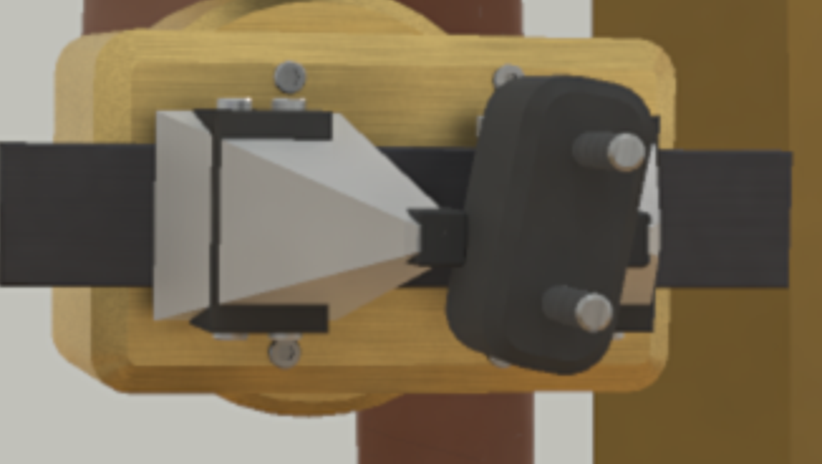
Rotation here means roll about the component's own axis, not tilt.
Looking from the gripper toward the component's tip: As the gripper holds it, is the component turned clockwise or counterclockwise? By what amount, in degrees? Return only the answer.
Counterclockwise, 10°
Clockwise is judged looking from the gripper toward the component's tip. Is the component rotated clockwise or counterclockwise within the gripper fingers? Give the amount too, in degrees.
Counterclockwise, 10°
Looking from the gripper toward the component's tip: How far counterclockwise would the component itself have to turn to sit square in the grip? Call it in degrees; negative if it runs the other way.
-10
